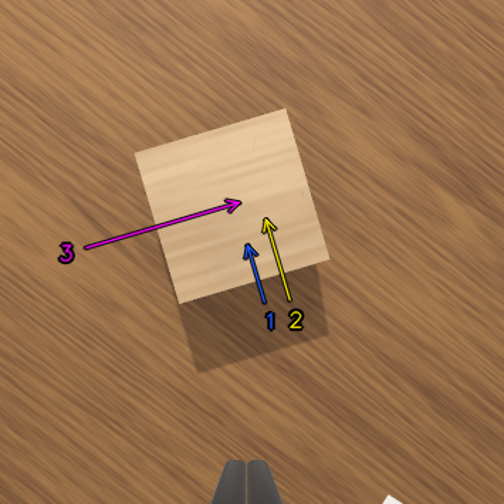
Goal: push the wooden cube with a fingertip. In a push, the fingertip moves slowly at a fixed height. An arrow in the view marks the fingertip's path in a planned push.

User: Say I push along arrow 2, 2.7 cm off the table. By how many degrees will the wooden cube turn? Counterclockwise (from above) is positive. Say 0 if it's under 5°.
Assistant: 8
